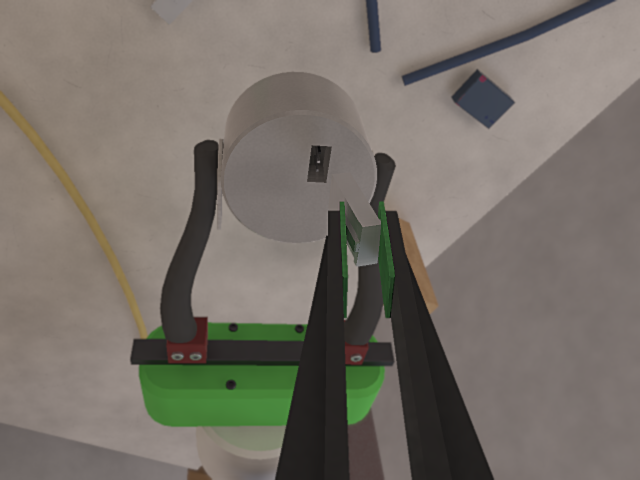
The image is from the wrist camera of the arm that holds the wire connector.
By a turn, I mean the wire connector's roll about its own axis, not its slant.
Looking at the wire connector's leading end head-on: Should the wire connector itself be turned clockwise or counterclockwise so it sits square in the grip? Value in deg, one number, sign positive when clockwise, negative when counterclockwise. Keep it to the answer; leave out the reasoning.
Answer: +5
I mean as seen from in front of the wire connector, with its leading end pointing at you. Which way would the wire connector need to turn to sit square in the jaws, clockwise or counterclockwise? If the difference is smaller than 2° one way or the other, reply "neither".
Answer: clockwise
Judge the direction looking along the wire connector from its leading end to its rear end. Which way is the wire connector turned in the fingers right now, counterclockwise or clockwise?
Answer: counterclockwise
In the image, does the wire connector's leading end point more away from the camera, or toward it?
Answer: away
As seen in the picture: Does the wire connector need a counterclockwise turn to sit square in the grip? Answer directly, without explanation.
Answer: yes
